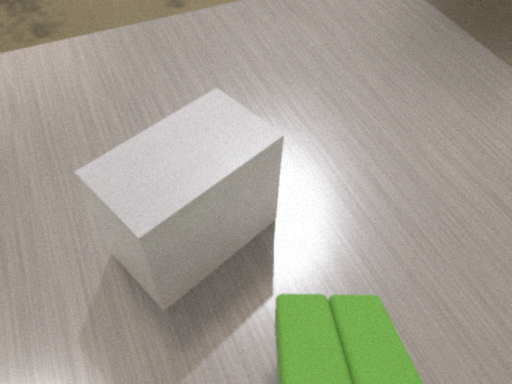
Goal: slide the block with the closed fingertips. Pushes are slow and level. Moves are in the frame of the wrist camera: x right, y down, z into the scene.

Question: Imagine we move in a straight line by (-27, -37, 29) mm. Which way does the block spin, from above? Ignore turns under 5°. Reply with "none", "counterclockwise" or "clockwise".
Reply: counterclockwise

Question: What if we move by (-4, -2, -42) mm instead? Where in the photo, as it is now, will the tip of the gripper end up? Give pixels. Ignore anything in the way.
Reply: (342, 364)

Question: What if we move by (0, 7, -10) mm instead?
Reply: (332, 350)

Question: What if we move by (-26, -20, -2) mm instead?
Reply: (226, 233)
